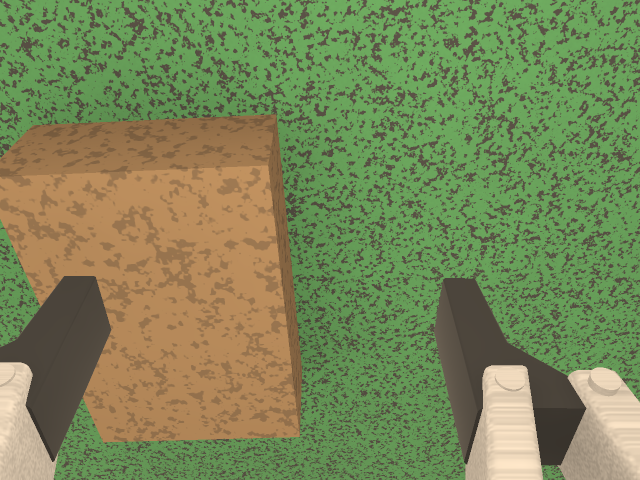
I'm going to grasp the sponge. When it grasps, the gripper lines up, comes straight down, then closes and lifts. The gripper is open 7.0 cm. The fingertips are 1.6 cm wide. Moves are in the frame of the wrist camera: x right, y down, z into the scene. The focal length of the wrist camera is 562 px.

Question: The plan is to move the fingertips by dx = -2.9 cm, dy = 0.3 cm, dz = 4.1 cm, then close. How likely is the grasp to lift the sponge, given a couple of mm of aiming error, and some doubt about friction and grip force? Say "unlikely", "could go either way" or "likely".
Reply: likely
